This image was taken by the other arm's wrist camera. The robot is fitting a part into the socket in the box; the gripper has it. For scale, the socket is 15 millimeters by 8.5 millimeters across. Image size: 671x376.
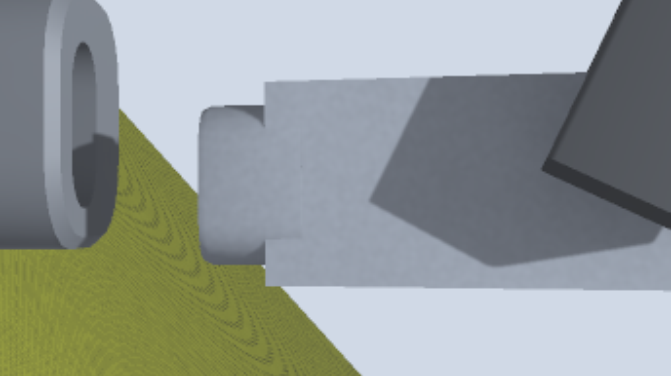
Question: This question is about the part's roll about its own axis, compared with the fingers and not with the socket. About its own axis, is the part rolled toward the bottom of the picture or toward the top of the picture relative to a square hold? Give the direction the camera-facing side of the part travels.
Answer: Down
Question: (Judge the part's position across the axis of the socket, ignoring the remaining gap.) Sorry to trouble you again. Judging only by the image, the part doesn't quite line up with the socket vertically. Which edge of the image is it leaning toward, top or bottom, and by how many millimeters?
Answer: Bottom, 5.3 mm
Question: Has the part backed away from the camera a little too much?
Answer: No
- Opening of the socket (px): (84, 125)
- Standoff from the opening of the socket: 11.4 mm
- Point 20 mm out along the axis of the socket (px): (307, 123)
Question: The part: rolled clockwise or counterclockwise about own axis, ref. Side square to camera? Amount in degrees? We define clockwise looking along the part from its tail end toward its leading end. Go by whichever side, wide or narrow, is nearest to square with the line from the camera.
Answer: 2° clockwise
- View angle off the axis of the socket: 75°
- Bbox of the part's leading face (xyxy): [198, 110, 211, 259]
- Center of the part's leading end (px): (204, 185)
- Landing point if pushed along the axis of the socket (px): (77, 185)
